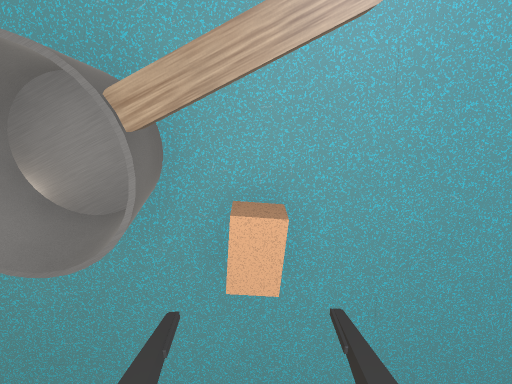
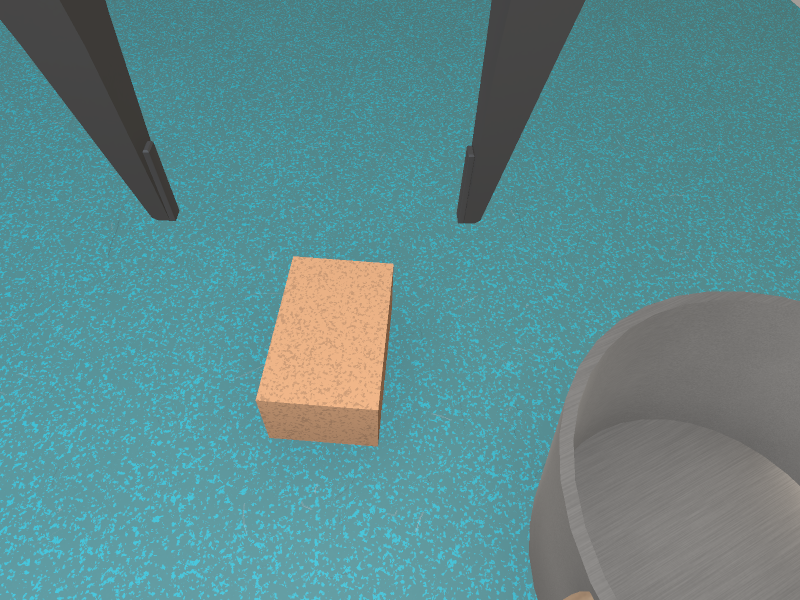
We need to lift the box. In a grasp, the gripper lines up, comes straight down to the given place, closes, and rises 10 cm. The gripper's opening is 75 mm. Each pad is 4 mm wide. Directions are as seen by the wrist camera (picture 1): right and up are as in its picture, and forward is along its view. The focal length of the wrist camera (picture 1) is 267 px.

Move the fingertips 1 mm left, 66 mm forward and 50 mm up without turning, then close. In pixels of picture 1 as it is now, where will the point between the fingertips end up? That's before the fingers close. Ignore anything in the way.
[254, 205]

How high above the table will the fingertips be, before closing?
13 mm

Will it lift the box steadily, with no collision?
No.

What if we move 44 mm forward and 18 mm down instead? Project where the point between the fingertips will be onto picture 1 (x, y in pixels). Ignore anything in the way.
[255, 309]

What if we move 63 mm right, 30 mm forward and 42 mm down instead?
[358, 359]
